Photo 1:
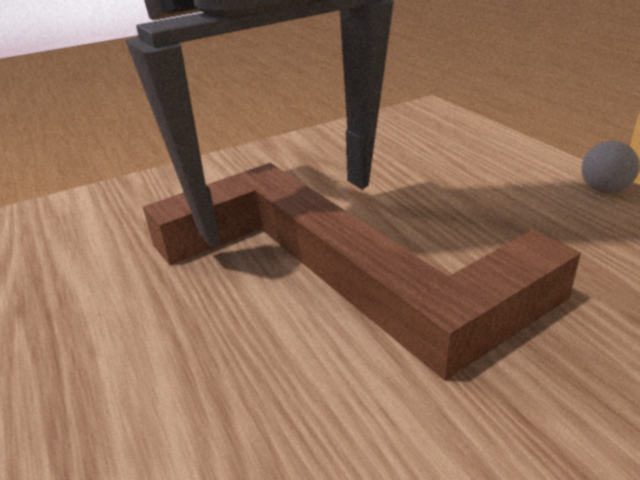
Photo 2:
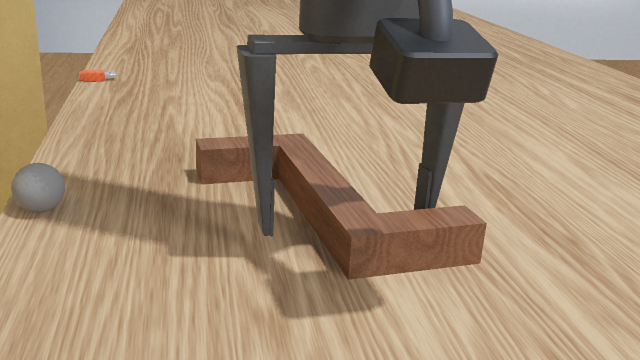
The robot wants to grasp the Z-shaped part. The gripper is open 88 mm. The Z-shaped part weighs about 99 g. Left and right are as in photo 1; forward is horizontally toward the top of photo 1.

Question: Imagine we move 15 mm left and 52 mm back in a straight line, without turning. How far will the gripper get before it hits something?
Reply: About 42 mm
